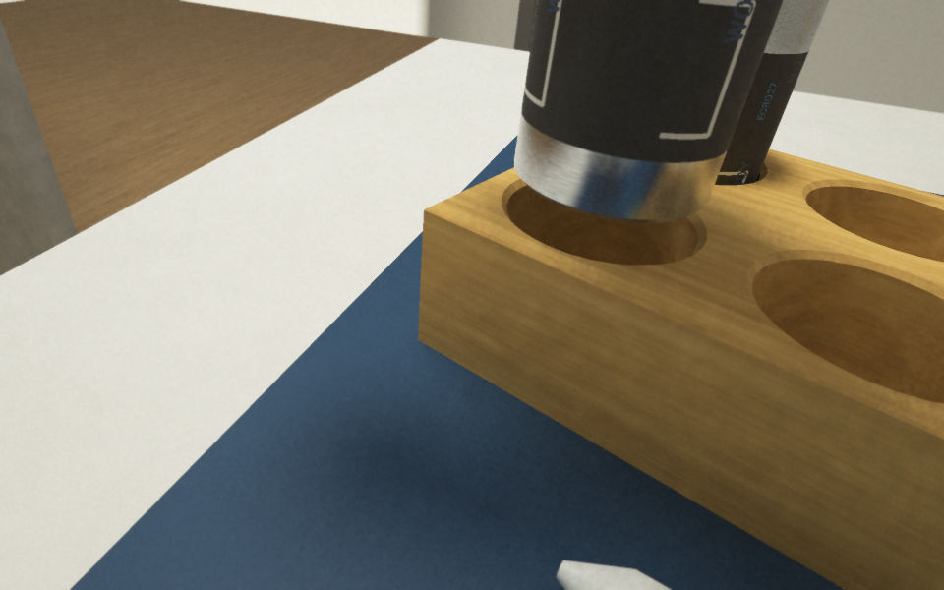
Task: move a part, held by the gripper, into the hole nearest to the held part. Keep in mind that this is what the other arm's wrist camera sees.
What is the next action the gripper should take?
It's lined up and straight, so push it straight in.

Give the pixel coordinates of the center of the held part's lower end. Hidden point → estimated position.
[607, 180]

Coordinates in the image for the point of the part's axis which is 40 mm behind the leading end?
[644, 36]

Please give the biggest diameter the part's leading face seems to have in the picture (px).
182 px

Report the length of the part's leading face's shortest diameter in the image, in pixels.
67 px

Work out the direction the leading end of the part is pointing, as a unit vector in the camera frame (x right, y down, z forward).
[-0.10, 0.82, 0.57]

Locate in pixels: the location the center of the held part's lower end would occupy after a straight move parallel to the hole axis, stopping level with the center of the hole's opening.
[600, 210]

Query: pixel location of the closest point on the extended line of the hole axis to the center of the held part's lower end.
[609, 181]
